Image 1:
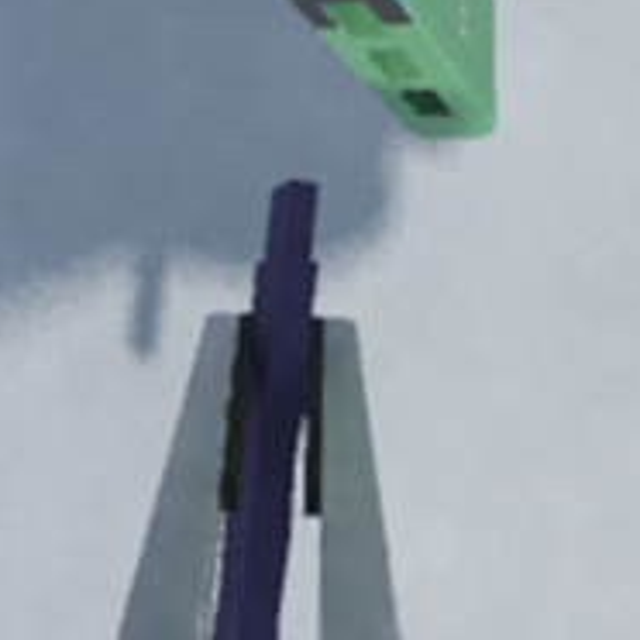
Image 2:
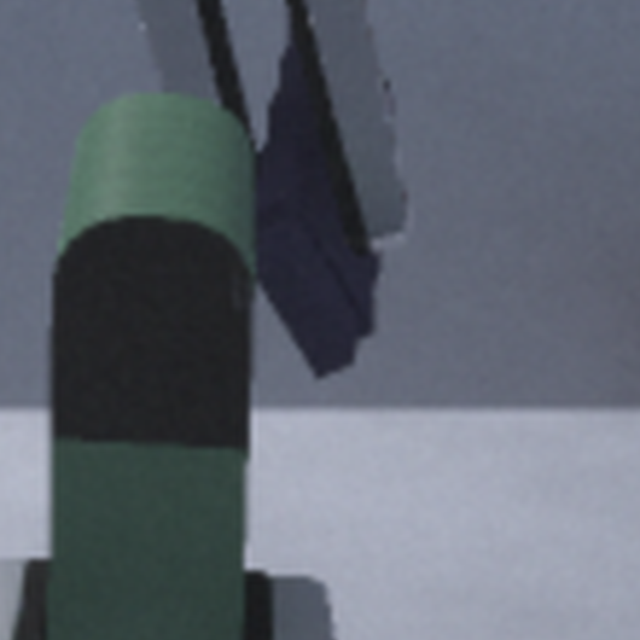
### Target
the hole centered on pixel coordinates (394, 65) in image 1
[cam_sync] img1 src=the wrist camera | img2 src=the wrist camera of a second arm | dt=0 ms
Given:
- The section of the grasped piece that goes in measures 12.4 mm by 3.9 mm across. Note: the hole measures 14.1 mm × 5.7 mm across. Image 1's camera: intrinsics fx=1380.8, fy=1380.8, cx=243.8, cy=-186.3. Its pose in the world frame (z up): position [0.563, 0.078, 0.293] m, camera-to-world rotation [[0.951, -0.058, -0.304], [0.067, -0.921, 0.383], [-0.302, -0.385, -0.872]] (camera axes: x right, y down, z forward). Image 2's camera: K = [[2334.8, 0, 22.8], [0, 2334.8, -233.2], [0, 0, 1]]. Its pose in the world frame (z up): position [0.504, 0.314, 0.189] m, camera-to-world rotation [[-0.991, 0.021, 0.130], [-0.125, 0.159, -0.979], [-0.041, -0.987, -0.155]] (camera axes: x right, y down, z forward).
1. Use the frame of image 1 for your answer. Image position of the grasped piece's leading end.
(295, 185)

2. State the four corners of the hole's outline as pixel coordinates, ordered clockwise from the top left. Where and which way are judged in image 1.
(362, 51), (400, 49), (425, 79), (388, 81)

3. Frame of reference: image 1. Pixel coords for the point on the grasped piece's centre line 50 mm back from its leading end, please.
(249, 591)

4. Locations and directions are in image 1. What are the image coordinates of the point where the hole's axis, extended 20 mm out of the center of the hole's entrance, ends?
(391, 204)

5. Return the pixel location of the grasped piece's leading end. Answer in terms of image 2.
(303, 319)

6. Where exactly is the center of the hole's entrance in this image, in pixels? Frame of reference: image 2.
(161, 470)

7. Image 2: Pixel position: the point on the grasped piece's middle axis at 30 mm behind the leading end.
(320, 200)

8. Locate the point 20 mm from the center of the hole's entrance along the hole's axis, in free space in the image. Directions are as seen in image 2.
(169, 356)

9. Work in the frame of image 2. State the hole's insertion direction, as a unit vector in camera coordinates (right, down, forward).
[-0.09, 0.25, -0.96]

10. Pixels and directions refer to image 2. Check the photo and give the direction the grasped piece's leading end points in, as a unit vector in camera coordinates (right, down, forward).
[-0.18, 0.19, -0.96]

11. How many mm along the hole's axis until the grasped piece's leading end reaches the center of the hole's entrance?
18.5 mm

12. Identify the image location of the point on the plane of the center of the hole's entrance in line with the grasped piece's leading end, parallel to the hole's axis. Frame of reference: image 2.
(307, 422)

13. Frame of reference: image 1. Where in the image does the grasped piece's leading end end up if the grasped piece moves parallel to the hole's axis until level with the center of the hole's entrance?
(301, 58)

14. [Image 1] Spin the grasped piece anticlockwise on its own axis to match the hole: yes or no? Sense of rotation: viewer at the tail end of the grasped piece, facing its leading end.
yes

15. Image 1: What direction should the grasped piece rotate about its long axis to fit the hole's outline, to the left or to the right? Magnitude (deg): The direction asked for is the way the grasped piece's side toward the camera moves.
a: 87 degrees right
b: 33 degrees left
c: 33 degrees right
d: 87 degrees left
b

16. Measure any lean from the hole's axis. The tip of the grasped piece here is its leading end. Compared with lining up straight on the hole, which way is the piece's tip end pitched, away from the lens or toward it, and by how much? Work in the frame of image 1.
Toward the lens, 4°

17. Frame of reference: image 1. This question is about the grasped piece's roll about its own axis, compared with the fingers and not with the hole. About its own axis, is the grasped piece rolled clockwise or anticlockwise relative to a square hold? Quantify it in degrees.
clockwise, 14 degrees

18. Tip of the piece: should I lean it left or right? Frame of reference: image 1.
Left.

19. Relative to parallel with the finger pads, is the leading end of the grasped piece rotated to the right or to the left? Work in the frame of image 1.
right

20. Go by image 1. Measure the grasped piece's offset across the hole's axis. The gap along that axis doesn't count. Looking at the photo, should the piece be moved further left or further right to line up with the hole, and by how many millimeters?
Further right, 13.5 mm

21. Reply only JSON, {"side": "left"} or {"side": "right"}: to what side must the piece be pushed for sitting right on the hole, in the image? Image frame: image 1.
{"side": "right"}

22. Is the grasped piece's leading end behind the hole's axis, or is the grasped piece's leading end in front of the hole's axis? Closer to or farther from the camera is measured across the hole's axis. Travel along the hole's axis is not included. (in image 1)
in front

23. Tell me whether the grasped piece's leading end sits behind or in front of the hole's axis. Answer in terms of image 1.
in front
